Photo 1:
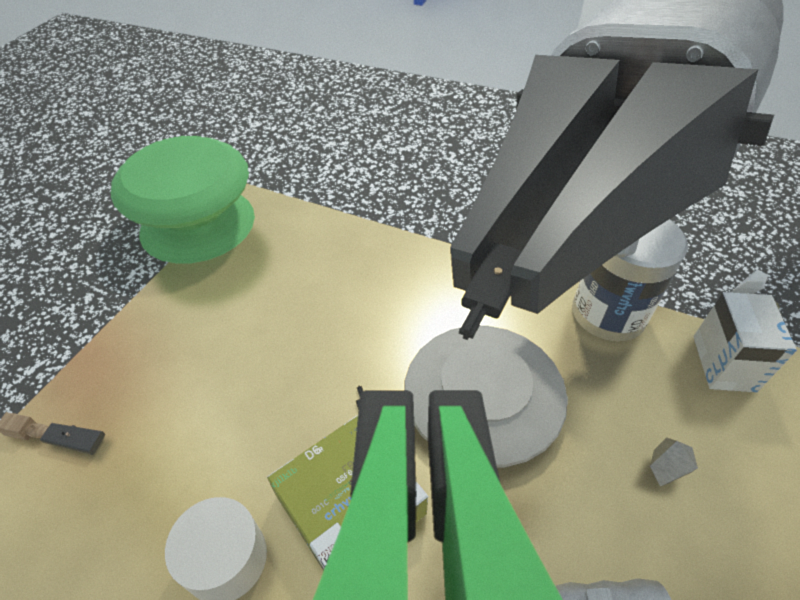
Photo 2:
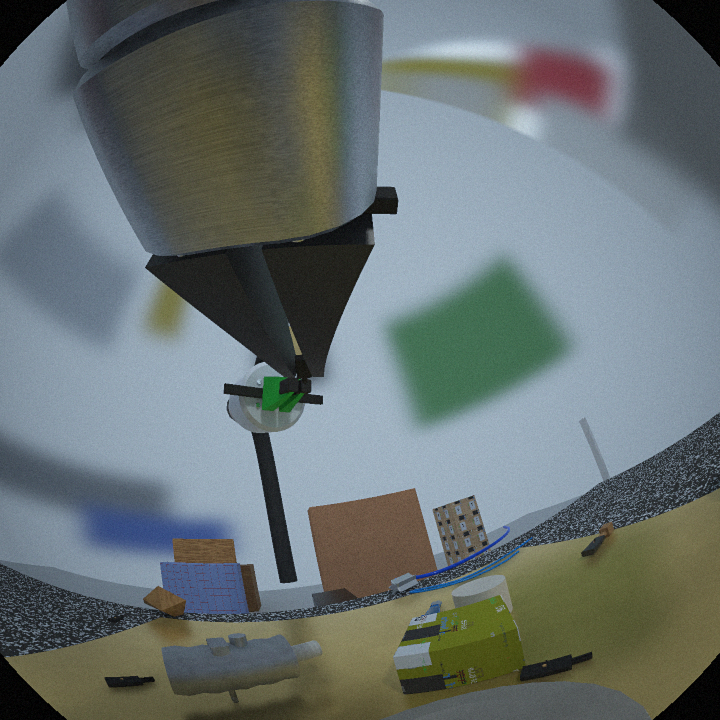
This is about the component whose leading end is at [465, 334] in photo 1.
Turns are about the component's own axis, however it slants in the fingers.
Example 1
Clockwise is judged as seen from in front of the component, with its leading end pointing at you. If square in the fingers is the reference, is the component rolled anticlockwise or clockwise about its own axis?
clockwise
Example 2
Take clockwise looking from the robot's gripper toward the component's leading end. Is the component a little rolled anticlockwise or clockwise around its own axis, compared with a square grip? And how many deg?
anticlockwise, 10 degrees
